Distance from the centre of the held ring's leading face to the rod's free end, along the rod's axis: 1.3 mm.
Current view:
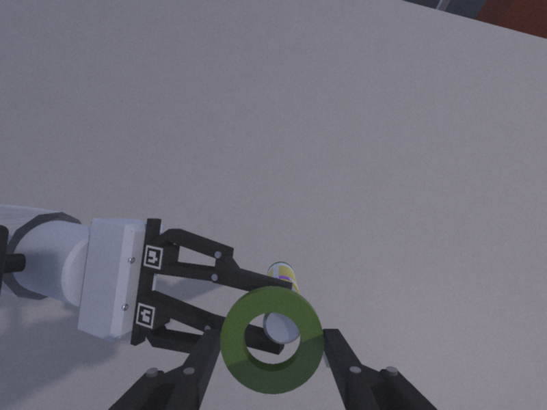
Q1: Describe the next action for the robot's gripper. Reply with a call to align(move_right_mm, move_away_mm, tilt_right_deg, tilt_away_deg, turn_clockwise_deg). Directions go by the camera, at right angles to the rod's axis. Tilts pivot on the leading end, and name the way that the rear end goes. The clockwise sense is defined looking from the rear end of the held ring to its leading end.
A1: align(6.5, -5.8, 0, 0, 0)
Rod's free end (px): (283, 324)
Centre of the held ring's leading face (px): (272, 335)
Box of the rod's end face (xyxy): [266, 307, 300, 342]
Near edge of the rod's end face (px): (283, 307)
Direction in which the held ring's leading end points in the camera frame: [0.02, 0.01, 1.00]
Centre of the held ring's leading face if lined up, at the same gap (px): (283, 325)
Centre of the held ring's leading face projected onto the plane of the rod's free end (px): (272, 334)
